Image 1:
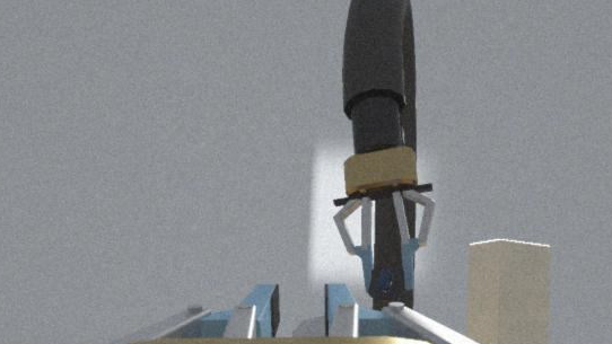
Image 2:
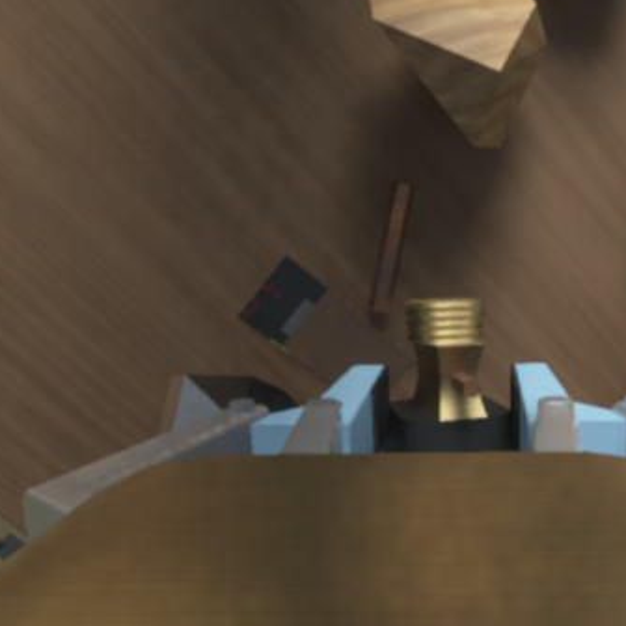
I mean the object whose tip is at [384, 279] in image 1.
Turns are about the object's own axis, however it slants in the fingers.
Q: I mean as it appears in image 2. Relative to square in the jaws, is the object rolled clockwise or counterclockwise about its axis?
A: counterclockwise
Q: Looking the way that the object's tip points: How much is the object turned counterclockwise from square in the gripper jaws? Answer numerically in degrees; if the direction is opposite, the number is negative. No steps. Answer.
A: 16.8
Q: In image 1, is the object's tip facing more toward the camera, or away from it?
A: toward
